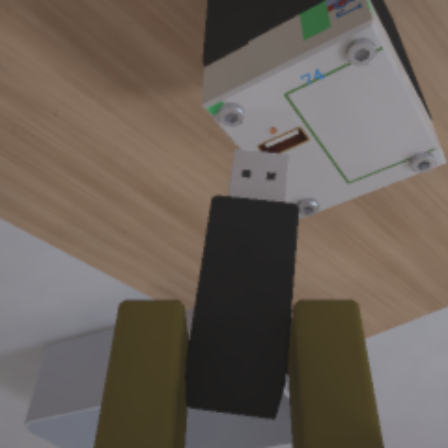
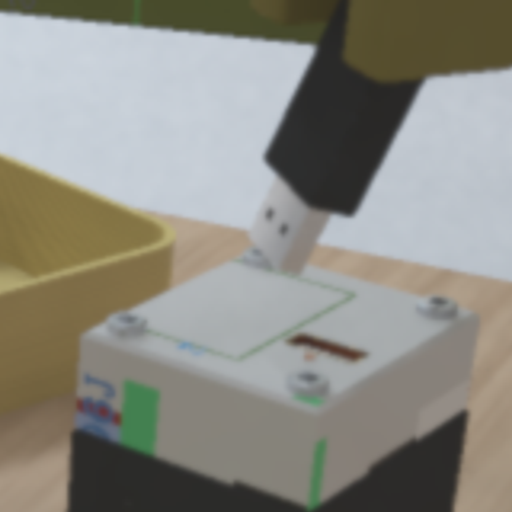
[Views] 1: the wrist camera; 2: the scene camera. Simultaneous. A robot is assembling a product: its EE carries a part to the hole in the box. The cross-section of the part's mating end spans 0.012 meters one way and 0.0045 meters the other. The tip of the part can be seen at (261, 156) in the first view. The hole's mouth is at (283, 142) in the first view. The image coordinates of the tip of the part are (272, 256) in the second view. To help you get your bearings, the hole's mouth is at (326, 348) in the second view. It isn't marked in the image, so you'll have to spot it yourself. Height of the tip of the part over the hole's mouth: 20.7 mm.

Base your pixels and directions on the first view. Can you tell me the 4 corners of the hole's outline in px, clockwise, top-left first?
(257, 146), (299, 127), (308, 139), (267, 157)

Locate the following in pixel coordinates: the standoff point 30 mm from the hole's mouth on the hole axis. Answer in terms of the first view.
(290, 232)

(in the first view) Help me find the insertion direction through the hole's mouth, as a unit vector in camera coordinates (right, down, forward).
[0.00, -0.69, 0.72]

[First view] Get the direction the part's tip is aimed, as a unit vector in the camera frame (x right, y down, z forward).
[0.12, -0.88, 0.46]

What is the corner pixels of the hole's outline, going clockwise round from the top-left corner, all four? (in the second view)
(285, 342), (301, 333), (368, 353), (352, 363)

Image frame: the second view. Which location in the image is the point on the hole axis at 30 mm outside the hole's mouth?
(347, 177)

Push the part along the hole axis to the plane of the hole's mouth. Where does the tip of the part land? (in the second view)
(260, 375)

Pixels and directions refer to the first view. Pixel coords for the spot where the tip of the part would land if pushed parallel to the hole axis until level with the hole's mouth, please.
(258, 97)

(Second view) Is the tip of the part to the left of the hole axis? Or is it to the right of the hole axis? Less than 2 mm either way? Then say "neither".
Left

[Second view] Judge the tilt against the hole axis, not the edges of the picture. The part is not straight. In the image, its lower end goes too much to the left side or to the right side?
left

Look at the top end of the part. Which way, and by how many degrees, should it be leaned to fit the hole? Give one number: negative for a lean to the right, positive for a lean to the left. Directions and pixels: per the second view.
+19°

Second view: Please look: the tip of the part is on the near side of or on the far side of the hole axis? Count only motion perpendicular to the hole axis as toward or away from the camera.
Near side

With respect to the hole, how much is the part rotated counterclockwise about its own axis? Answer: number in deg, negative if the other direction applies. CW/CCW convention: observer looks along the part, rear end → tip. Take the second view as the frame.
-32

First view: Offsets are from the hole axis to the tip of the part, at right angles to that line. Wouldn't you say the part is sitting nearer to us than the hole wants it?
Yes

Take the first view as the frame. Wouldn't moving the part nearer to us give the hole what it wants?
No
